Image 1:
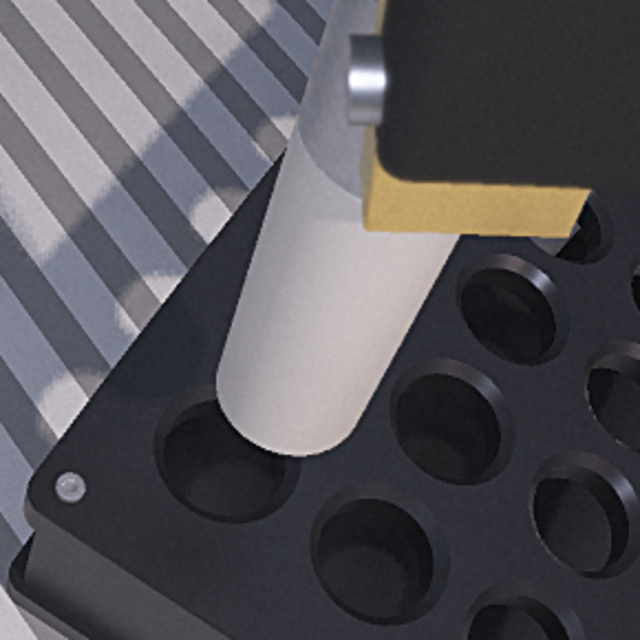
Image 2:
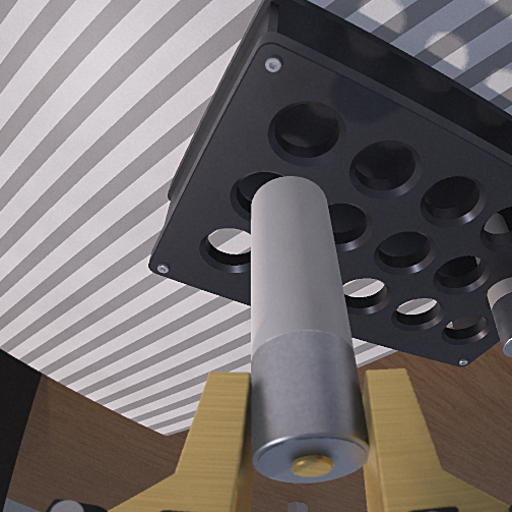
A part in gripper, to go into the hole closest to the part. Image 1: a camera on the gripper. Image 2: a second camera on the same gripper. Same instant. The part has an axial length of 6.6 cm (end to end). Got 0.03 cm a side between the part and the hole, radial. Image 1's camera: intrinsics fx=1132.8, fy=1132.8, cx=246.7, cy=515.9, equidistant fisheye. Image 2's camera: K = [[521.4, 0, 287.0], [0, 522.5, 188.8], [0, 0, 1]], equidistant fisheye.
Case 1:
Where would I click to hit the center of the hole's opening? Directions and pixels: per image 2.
(307, 135)
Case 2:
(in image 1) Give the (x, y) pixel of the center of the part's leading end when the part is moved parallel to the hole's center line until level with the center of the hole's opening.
(227, 481)
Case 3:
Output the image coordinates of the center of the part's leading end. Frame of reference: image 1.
(289, 390)
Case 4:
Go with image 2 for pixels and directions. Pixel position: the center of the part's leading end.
(289, 207)
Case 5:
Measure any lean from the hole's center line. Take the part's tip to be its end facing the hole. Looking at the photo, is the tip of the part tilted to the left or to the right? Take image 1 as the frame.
To the right.
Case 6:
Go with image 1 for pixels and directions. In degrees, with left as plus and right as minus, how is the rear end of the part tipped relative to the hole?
+5°
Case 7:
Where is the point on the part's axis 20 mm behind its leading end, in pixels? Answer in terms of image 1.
(328, 297)
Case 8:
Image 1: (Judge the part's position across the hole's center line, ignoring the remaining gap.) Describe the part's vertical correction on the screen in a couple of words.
Move it up
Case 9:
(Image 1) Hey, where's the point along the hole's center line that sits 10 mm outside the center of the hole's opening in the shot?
(246, 424)
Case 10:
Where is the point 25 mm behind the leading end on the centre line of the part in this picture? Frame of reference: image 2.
(295, 281)
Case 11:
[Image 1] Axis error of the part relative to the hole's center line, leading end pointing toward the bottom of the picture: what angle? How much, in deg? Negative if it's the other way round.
+4
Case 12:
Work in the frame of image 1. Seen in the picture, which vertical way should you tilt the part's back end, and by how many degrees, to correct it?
Down, 4°
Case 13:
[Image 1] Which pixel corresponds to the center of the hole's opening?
(228, 451)
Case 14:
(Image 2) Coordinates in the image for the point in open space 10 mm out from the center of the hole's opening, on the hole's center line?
(307, 155)
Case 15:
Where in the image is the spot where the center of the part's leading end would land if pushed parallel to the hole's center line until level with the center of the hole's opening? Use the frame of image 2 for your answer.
(290, 135)
